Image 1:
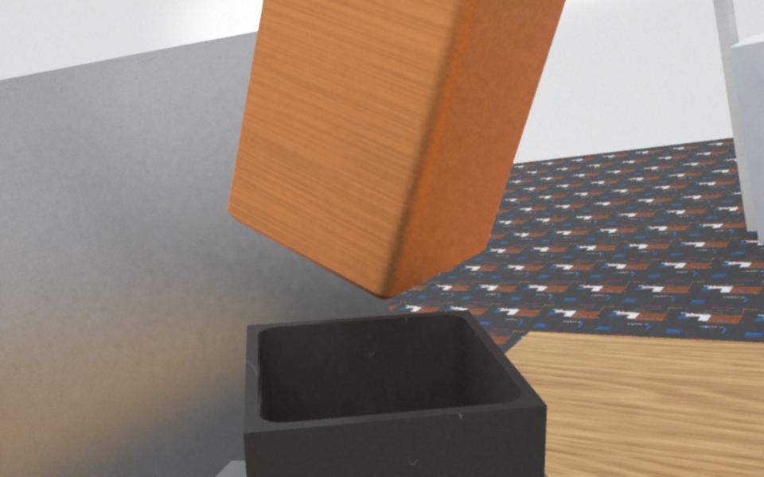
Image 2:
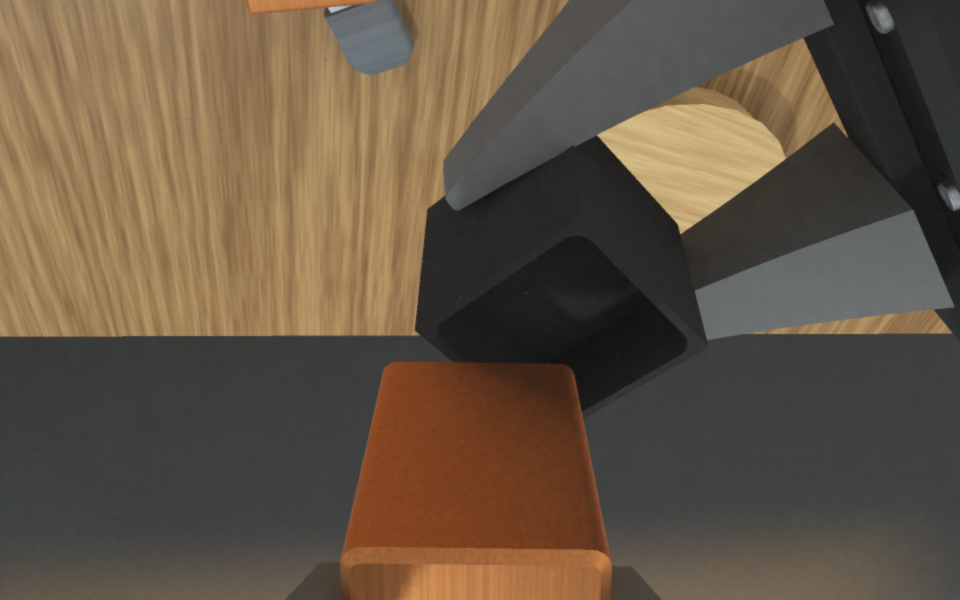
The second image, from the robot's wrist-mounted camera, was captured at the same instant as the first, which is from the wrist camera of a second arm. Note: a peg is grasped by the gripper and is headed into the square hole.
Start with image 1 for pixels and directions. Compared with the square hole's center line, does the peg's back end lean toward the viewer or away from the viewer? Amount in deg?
11 degrees toward
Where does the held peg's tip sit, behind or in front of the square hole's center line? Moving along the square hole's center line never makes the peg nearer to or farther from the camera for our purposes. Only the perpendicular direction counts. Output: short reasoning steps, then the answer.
Image 1: leading end at (359, 236), square hole at (376, 359)
Image 2: leading end at (477, 443), square hole at (562, 338)
Let g be the gap along the axis, d the offset away from image 1's camera, and s the offset to the right in image 1
s ≈ -1.9 mm
In image 1 it looks 17.9 mm out along the axis: 0.92 g + 0.39 d = 17.9
In image 2 it looks -14.3 mm across the axis (right is positive): -0.89 d - 0.46 s = -14.3
Solving: g = 12.2 mm, d = 17.0 mm
=> Behind
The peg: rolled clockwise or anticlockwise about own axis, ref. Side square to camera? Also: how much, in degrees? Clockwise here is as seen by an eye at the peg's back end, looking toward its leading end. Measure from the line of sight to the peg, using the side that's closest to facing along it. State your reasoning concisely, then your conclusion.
Across its leading end, its midline runs from (291, 201) to (435, 274)
Square to the camera, that would run from (271, 214) to (447, 258)
So it's rolled about 30° clockwise
=> 30 degrees clockwise
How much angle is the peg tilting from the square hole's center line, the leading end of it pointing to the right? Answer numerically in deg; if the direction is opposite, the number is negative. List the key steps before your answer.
Leading end at (359, 236)
30 mm back along its center line: (411, 31)
If it were straight, that would be at (354, 22)
The difference has a component of 55.6 px to the right
At about 7.5 px/mm, that's 55.6 / 7.5 = 7.4 mm
Its back end leans asin(7.4 / 30) = 14° that way, so its leading end points to the left
=> -14
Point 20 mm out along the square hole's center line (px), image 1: (373, 206)
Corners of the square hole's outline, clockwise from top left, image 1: (257, 328), (460, 313), (529, 400), (258, 425)
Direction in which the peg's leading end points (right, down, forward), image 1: [-0.23, 0.89, 0.39]
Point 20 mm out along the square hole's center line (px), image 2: (569, 432)
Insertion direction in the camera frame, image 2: [0.02, -0.63, 0.78]
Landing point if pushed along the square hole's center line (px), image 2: (479, 388)
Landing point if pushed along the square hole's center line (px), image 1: (361, 315)
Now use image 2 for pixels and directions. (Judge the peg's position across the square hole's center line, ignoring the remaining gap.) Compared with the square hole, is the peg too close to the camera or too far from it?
Too far
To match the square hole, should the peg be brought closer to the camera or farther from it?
Closer
